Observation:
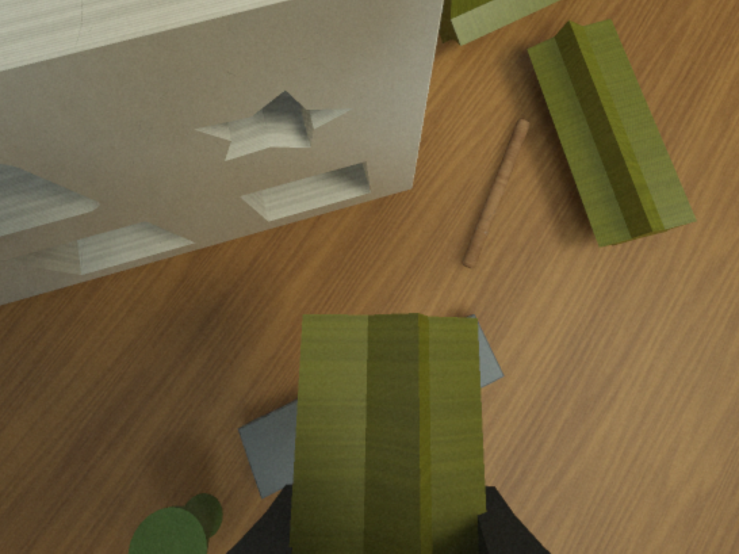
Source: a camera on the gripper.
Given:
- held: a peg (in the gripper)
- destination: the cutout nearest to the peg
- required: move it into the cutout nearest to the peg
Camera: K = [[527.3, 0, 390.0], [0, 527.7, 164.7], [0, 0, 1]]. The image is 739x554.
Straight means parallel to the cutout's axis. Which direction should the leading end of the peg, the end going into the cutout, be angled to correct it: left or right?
left
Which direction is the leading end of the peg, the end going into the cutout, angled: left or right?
right
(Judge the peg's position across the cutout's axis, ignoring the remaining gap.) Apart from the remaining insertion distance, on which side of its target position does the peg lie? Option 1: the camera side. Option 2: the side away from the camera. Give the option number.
1
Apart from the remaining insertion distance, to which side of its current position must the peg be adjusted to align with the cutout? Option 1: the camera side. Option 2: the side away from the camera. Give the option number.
2
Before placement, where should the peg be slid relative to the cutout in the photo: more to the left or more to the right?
It should be slid more to the left.
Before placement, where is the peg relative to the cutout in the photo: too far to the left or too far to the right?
It's too far to the right.
